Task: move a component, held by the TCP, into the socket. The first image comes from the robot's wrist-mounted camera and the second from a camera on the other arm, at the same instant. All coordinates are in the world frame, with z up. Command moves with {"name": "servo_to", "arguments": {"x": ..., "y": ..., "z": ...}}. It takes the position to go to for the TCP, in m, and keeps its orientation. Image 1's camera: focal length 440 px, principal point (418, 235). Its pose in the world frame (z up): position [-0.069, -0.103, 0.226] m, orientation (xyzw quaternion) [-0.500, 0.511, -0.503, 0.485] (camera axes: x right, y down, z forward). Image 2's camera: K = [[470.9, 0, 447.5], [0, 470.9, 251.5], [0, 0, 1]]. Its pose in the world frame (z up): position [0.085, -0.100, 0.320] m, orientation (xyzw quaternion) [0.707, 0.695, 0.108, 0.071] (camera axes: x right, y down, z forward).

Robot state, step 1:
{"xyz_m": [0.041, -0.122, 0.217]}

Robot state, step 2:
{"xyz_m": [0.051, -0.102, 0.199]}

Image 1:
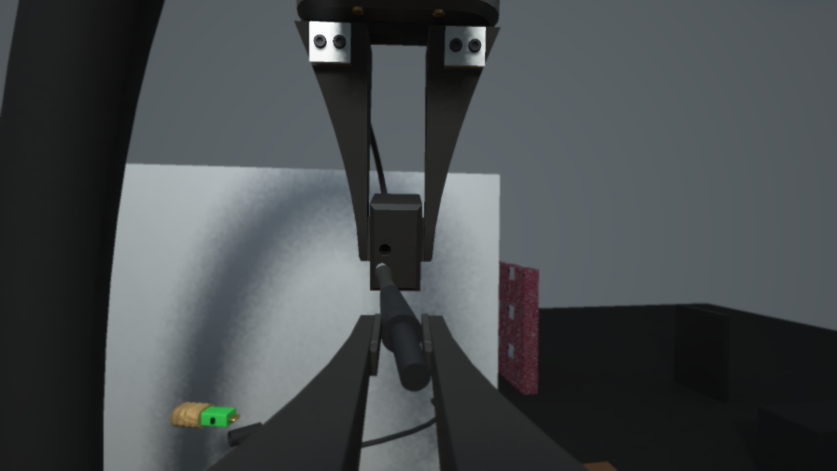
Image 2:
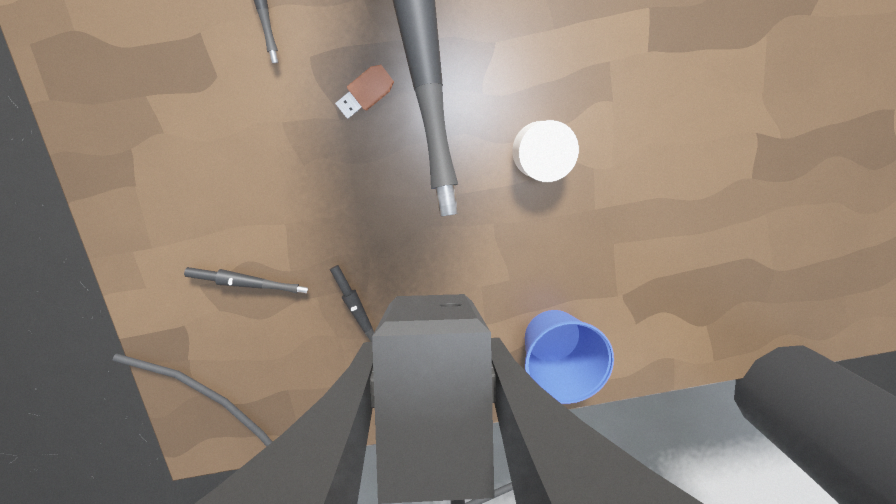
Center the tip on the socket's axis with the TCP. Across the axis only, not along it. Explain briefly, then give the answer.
Now at [0.051, -0.102, 0.199]
Move by [0.000, 0.000, 0.002]
x: 0.051 + 0.000 = 0.051
y: -0.102 + 0.000 = -0.102
z: 0.199 + 0.002 = 0.201
Final answer: {"name": "servo_to", "arguments": {"x": 0.051, "y": -0.102, "z": 0.201}}
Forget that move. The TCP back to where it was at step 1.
{"name": "servo_to", "arguments": {"x": 0.041, "y": -0.122, "z": 0.217}}
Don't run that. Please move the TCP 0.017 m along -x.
{"name": "servo_to", "arguments": {"x": 0.034, "y": -0.102, "z": 0.199}}
